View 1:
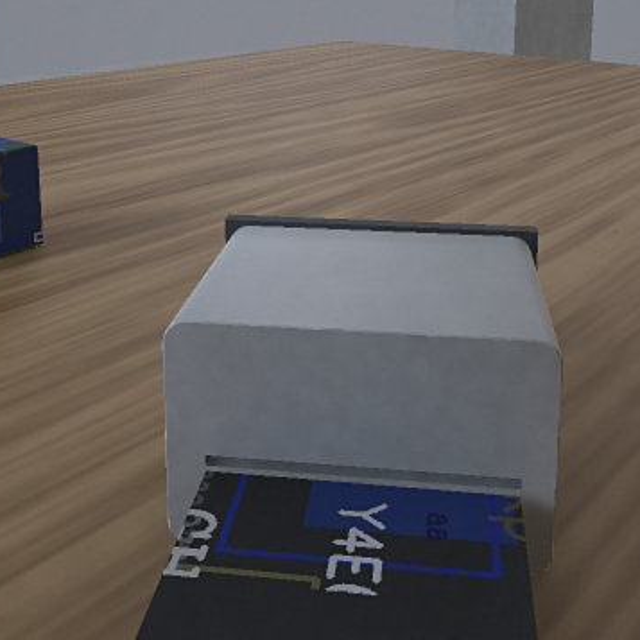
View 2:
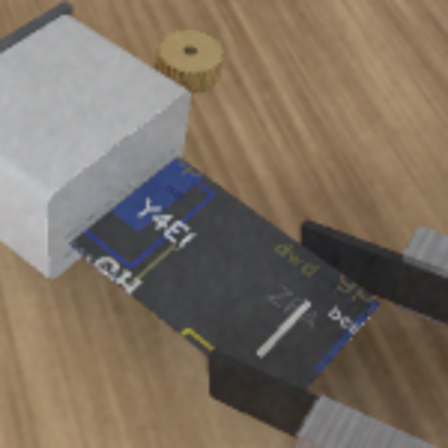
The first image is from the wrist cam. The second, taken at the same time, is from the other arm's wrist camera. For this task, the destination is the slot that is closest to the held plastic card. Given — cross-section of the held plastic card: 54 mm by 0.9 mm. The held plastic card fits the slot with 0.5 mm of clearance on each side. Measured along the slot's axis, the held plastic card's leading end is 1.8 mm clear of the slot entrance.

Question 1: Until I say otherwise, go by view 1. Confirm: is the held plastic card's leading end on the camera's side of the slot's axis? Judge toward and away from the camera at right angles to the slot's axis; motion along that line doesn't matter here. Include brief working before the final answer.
View 1: tip at (359, 484), slot at (360, 472)
View 2: tip at (126, 197), slot at (122, 192)
Let g be the gap along the axis, d the offset away from view 1's camera, and s the offset to the right in view 1
s ≈ 0.1 mm
In view 1 it looks 2.0 mm out along the axis: 0.52 g + 0.85 d = 2.0
In view 2 it looks 2.1 mm out along the axis: 0.91 g + 0.31 d + 0.27 s = 2.1
Solving: g = 1.9 mm, d = 1.2 mm
Answer: No
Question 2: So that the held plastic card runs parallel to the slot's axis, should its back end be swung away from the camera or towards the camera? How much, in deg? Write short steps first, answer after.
If it were straight, the held plastic card would be seen about 32° from end-on
It's seen about 35° from end-on
Its back end leans 35 - 32 = 3° away from the camera, so its tip points towards the camera
Answer: Towards, 3 deg
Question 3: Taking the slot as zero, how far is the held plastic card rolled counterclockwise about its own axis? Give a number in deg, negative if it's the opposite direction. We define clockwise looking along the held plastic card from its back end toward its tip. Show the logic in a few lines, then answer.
Across its tip, its midline runs from (214, 472) to (511, 497)
Matched to the slot, that would run from (214, 472) to (511, 497)
So it's rolled about 0°
Answer: 0
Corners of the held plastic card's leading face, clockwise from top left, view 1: (214, 470), (511, 495), (511, 499), (214, 475)
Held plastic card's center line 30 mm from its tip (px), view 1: (340, 611)
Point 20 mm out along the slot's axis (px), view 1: (350, 543)
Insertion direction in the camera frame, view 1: [0.14, -0.18, 0.97]
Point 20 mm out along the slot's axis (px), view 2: (167, 224)
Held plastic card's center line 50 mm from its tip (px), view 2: (242, 286)
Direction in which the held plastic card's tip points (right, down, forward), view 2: [-0.76, -0.57, 0.33]
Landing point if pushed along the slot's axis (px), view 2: (122, 195)
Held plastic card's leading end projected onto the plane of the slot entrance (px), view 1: (360, 479)
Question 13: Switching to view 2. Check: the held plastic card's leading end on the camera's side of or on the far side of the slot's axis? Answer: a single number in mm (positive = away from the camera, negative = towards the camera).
+1.1
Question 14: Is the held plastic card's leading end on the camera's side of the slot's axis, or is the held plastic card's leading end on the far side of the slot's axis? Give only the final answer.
Far side
